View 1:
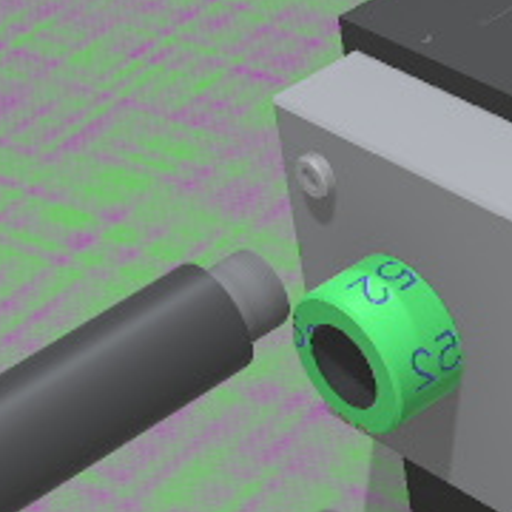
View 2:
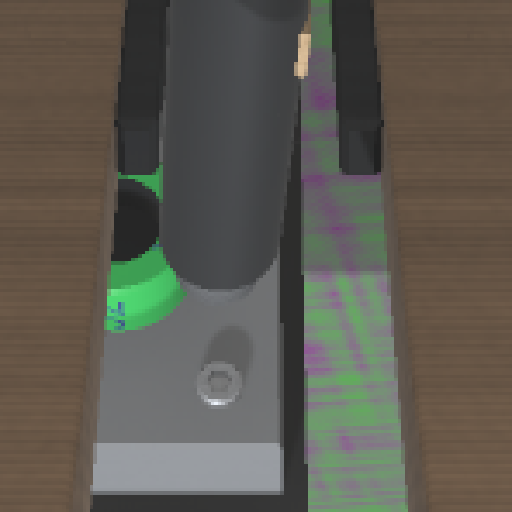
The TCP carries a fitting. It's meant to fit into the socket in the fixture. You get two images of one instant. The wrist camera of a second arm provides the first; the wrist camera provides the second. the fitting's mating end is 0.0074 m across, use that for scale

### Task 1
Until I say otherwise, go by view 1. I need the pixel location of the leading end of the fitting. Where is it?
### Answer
(264, 284)
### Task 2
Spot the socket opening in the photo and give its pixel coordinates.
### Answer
(343, 366)
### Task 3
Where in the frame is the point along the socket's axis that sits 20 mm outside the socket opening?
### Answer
(167, 479)
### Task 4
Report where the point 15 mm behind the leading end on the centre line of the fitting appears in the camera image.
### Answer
(127, 369)
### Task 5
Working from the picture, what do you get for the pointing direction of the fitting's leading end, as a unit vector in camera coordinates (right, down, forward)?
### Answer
[0.71, -0.55, 0.44]
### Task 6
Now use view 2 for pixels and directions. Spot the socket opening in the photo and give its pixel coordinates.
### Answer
(116, 219)
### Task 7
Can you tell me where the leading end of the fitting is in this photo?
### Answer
(216, 268)
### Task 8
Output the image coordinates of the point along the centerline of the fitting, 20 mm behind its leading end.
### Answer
(227, 143)
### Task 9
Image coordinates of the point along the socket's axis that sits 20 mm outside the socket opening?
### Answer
(104, 104)
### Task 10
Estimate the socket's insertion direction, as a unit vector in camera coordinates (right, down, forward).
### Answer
[0.00, 0.65, 0.76]
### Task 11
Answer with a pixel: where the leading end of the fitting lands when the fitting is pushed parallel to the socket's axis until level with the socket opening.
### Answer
(216, 271)
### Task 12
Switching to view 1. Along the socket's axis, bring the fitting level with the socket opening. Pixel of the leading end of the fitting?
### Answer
(267, 282)
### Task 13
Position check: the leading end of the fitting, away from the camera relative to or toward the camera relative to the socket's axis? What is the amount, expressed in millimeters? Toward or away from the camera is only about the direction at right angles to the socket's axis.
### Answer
away, 3 mm
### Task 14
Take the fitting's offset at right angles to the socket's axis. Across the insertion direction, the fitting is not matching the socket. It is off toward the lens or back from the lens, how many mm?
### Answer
Back from the lens, 3 mm.
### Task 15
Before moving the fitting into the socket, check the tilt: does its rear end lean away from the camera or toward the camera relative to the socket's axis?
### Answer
away
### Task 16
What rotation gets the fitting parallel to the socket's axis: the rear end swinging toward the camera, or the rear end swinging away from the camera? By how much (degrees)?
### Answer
toward, 4.5°
